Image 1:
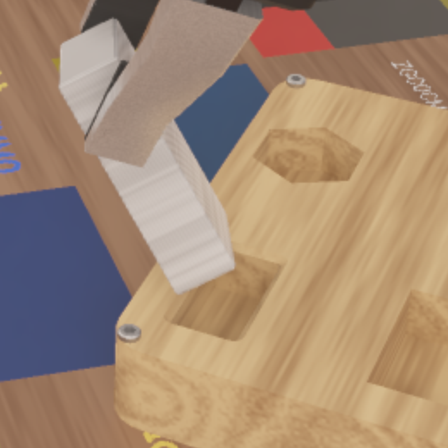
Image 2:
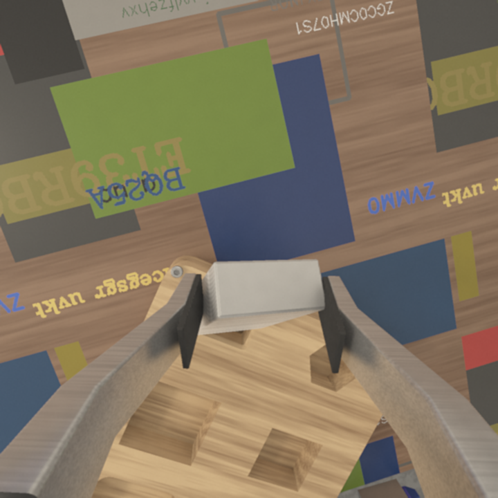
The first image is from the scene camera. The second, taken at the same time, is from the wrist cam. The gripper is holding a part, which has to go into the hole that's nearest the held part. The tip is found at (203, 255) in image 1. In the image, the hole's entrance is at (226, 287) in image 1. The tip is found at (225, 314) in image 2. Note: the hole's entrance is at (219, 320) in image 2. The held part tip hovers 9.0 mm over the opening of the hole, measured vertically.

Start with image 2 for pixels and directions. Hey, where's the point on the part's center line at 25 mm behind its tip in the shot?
(237, 307)
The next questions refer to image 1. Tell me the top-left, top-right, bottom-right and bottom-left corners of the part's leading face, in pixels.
(174, 241), (225, 217), (233, 269), (180, 294)
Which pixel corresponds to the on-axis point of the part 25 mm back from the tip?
(162, 183)
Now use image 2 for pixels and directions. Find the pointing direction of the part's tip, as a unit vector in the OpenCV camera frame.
[-0.31, 0.35, 0.88]
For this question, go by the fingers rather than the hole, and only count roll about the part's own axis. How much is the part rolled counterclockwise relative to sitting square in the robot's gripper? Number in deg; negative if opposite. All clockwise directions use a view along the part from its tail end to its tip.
9
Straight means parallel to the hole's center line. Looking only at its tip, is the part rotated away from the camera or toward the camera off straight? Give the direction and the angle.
Away from the camera, 30°
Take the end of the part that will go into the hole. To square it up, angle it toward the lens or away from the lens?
Toward the lens
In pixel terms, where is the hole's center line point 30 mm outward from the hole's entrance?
(219, 345)
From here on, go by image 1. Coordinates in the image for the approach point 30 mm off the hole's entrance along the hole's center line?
(232, 201)
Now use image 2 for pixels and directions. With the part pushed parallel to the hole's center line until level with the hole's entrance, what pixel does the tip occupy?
(224, 308)
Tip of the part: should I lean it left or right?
Right.
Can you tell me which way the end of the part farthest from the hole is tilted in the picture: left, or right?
Right
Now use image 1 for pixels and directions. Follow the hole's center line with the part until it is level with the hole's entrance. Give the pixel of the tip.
(201, 280)
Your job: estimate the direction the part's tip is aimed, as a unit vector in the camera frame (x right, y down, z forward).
[0.49, 0.85, 0.17]
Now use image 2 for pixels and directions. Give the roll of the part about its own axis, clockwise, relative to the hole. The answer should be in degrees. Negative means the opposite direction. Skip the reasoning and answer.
-26
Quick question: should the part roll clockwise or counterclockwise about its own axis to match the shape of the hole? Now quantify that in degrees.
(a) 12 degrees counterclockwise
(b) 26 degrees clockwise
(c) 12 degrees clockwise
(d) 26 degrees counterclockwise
b
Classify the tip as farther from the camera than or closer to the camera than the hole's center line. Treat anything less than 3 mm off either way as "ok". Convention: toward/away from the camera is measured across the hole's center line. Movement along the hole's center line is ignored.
Closer
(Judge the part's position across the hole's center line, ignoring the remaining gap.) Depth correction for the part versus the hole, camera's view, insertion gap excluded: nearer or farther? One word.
farther
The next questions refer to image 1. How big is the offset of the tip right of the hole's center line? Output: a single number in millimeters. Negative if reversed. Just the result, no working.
-7.4
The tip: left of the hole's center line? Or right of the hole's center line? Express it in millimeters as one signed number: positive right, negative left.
-7.4
